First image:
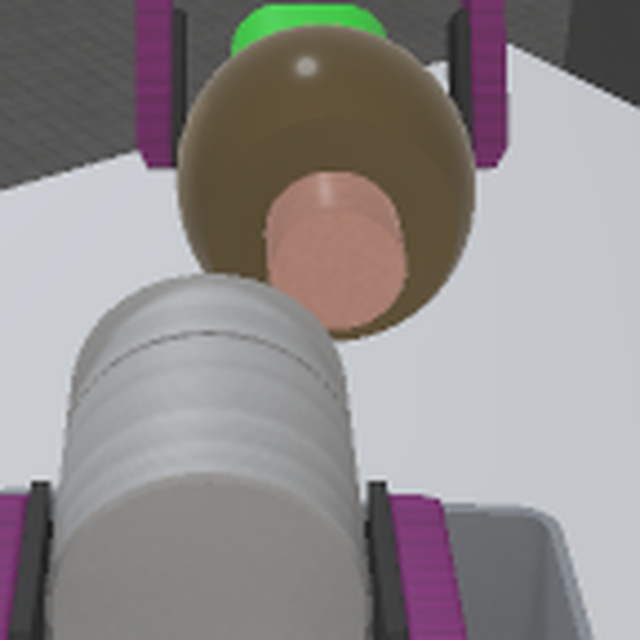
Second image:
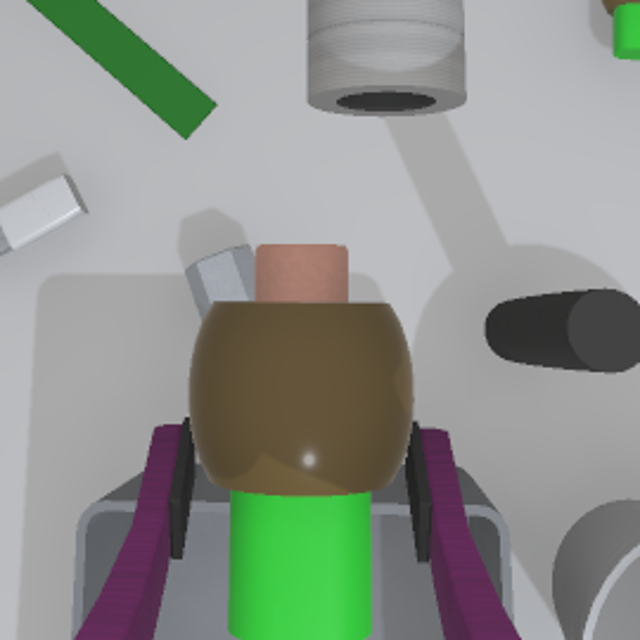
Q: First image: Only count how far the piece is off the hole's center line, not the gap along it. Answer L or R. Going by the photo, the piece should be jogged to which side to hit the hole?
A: L

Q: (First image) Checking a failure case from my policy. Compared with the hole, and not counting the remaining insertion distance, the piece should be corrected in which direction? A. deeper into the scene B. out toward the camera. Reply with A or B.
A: B
